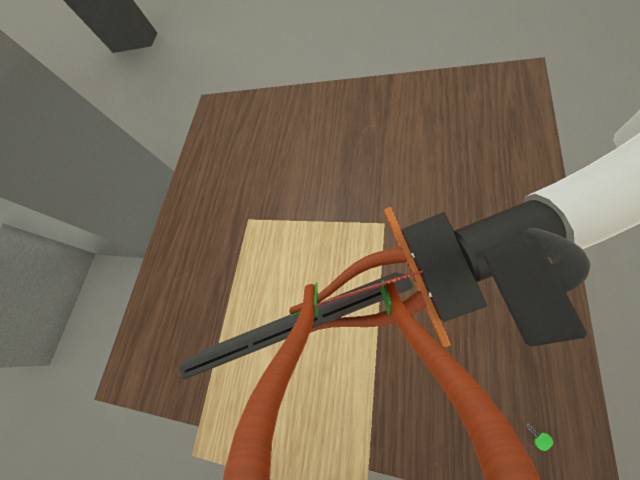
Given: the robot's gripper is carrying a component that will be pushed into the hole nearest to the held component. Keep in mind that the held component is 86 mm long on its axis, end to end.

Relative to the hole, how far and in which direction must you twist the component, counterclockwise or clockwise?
Twist it 4° counterclockwise.
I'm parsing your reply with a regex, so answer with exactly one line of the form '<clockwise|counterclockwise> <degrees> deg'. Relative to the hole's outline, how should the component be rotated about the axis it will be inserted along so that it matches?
counterclockwise 4 deg
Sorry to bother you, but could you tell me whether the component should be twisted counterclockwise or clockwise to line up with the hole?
Counterclockwise
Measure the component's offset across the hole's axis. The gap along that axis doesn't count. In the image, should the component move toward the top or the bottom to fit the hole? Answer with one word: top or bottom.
bottom
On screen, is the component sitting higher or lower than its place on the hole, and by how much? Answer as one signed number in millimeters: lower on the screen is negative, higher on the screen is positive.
+9.1 mm
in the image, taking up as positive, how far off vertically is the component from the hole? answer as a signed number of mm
+9.1 mm
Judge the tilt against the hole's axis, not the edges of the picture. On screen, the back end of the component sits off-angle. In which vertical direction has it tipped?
Up
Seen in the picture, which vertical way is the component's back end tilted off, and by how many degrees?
Up, 7°
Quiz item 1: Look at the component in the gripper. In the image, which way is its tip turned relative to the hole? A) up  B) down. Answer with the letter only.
B
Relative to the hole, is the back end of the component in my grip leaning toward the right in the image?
Yes
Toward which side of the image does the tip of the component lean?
Left
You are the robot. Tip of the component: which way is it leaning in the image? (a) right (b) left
b
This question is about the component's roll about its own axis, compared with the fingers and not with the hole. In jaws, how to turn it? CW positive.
+16°
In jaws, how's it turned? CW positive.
-16°
